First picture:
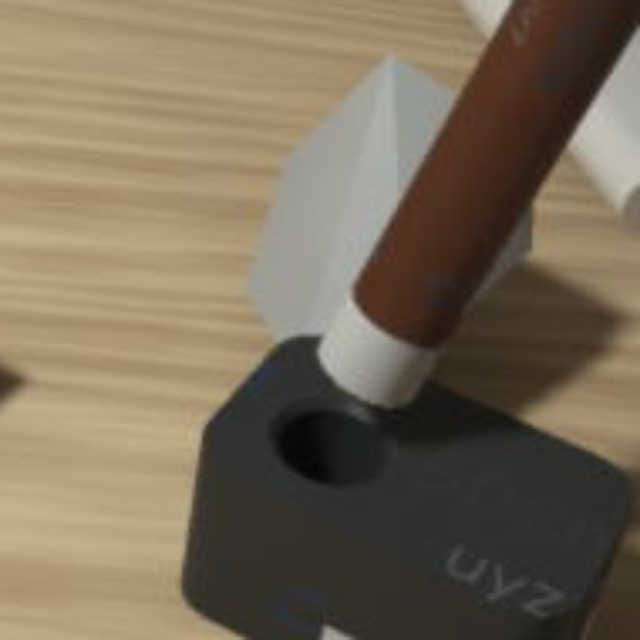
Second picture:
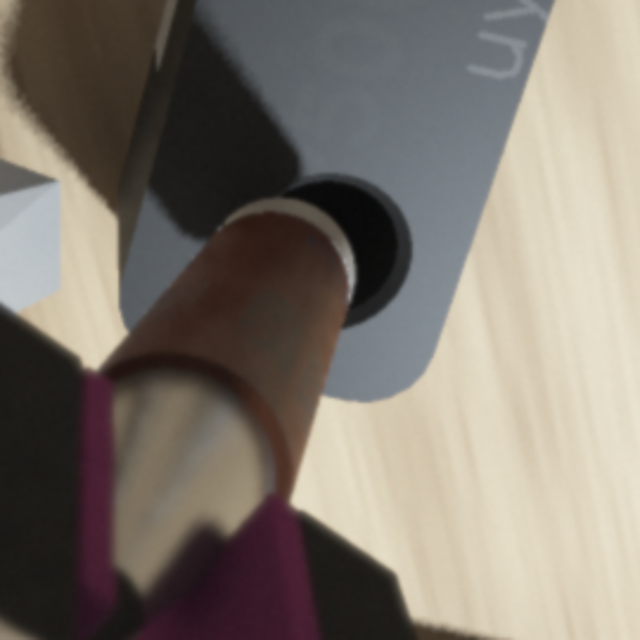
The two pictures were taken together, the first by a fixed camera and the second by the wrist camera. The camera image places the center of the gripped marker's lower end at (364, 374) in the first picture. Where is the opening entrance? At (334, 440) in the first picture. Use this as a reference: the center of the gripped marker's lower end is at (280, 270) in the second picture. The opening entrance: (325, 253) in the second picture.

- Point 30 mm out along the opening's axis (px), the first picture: (364, 299)
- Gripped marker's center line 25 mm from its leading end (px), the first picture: (434, 255)
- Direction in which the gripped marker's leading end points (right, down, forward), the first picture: [-0.40, 0.75, 0.52]
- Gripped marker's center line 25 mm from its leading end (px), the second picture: (260, 306)
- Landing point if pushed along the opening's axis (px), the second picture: (273, 238)
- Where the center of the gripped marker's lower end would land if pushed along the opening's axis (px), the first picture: (354, 418)
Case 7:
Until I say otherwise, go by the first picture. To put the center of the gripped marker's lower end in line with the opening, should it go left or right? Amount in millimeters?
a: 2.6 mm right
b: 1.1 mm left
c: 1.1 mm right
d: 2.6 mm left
d
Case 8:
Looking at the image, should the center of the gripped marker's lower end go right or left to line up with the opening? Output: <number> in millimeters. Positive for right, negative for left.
-2.6
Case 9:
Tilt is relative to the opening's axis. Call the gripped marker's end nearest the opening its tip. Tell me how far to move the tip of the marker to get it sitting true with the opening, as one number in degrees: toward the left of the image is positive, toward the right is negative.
-15.4°
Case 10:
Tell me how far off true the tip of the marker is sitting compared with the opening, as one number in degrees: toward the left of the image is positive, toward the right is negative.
15.4°
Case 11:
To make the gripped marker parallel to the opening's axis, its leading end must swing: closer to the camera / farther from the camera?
Farther
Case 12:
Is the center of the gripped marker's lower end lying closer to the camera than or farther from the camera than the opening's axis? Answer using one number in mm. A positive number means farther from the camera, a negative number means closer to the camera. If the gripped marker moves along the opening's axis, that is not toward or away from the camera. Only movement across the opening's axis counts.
6.4
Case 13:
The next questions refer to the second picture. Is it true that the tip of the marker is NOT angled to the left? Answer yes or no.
yes
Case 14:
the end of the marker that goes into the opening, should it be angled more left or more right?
left
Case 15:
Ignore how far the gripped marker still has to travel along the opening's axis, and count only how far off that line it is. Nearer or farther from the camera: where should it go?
farther
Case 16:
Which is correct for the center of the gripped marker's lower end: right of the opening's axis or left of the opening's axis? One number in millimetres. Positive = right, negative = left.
-5.8
